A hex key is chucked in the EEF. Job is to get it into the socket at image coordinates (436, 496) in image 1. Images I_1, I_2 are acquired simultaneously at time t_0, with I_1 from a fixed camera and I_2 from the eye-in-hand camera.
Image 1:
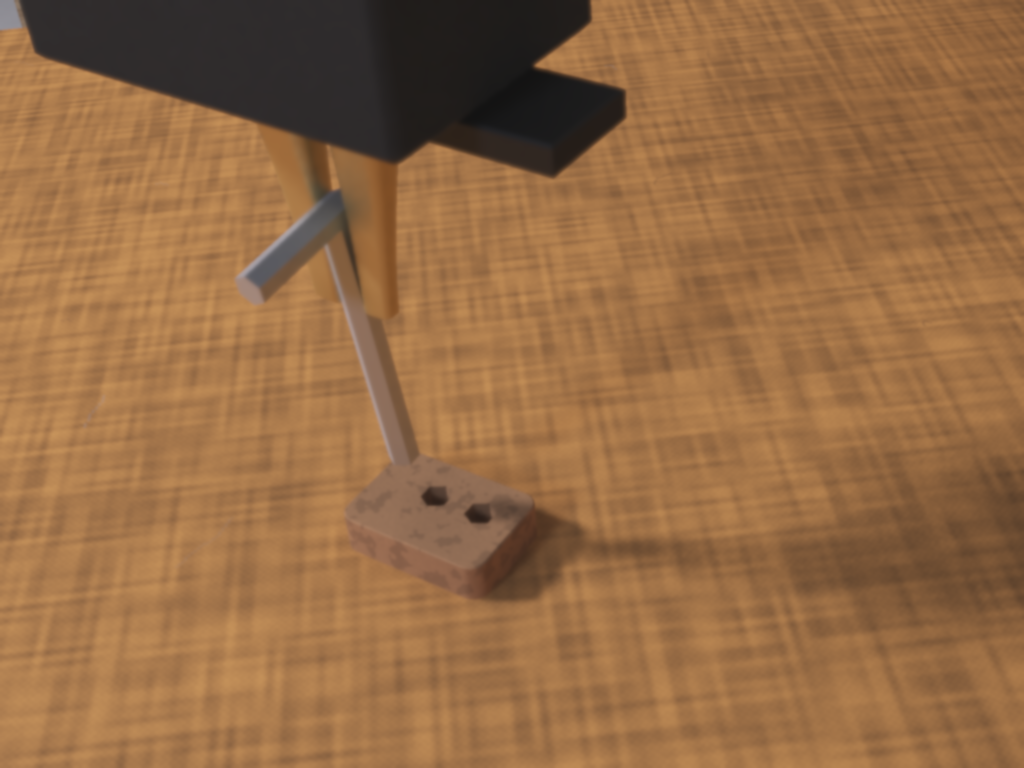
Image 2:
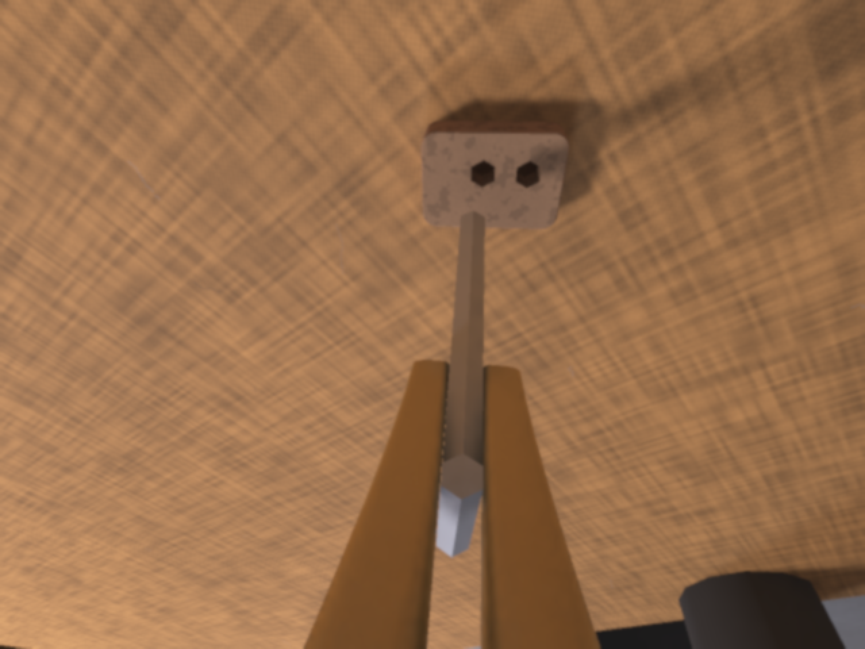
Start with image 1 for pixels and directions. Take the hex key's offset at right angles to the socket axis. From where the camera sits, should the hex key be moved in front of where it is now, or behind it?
behind
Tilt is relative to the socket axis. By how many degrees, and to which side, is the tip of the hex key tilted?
5° to the right
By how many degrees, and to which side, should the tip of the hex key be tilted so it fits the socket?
5° to the left
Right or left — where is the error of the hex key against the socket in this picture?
Left
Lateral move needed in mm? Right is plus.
6 mm
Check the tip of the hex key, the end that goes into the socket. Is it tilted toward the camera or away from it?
Away from it
